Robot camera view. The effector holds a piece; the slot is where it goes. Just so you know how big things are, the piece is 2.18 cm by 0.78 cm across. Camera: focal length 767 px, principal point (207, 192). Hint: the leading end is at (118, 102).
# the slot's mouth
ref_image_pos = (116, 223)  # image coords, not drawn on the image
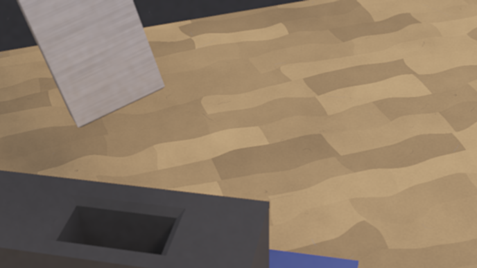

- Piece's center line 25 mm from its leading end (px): (76, 3)
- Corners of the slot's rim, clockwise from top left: (75, 199), (176, 212), (160, 249), (54, 235)
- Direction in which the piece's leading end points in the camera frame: [0.29, 0.77, 0.56]

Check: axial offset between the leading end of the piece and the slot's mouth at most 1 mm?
No
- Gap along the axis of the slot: 38 mm
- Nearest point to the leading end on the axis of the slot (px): (96, 100)
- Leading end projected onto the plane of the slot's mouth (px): (135, 226)

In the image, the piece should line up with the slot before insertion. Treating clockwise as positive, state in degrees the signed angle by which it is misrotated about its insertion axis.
-37.2°

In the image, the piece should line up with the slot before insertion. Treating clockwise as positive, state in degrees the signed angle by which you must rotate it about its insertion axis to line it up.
+37.2°

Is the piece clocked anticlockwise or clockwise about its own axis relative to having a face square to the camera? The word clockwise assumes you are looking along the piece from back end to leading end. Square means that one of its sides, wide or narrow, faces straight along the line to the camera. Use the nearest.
Anticlockwise

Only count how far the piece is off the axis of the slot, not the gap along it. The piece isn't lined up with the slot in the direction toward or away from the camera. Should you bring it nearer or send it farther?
Farther

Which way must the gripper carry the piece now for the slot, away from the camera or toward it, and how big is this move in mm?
Away from the camera, 2 mm.

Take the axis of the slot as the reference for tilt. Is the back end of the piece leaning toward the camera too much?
No

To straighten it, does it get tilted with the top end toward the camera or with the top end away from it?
Top toward

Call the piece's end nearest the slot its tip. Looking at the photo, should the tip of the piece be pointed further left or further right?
It should be pointed further left.
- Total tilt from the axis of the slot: 14.2 degrees
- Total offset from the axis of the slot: 5 mm
